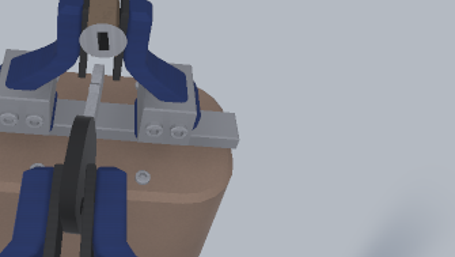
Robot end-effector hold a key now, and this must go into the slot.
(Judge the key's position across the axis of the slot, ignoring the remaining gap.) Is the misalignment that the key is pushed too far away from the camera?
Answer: Yes
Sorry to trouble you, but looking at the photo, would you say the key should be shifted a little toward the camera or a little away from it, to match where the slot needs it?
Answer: toward
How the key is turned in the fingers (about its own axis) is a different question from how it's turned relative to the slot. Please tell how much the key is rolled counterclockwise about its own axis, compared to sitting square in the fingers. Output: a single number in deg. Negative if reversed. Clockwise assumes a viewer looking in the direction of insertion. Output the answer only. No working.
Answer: 1
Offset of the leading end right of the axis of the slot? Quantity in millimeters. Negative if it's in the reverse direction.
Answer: -0.5
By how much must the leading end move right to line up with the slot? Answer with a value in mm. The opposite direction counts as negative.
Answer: 0.5
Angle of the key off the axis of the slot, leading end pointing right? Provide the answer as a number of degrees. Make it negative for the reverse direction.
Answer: 6
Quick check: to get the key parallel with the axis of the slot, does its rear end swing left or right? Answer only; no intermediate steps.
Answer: Right
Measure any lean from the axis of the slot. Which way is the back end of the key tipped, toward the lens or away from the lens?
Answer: Away from the lens
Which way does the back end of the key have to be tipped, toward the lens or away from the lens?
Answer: Toward the lens
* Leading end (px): x=99, y=66
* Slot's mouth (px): x=103, y=41
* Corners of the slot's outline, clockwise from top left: x=96, y=31, x=107, y=31, x=109, y=50, x=98, y=50
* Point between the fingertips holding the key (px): x=76, y=174
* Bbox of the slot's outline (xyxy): [96, 31, 109, 50]
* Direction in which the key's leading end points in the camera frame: [0.11, -0.81, 0.57]
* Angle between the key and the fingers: 12°
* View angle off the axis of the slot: 44°
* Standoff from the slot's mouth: 4.8 mm
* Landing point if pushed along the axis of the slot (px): x=100, y=53
